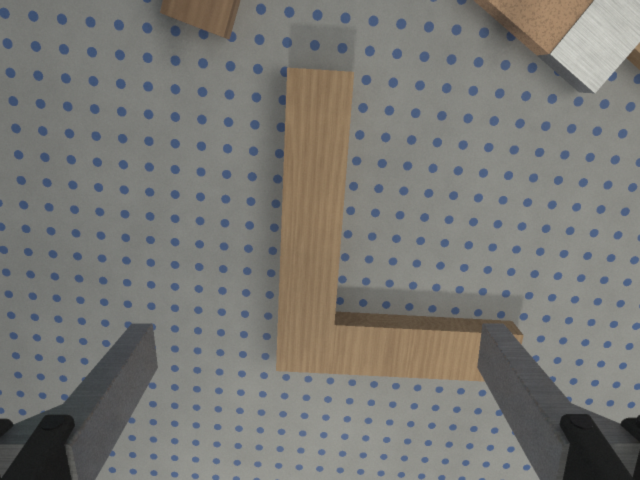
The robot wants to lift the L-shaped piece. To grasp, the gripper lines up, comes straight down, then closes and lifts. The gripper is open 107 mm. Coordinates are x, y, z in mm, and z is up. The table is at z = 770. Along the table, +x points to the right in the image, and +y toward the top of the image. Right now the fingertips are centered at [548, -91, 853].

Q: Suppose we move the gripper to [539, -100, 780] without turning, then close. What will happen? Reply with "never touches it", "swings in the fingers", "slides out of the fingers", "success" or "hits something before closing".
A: success

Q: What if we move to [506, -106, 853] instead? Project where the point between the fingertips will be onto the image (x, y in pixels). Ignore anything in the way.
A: [193, 385]

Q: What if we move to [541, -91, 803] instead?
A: [301, 285]

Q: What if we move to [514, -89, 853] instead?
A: [211, 340]
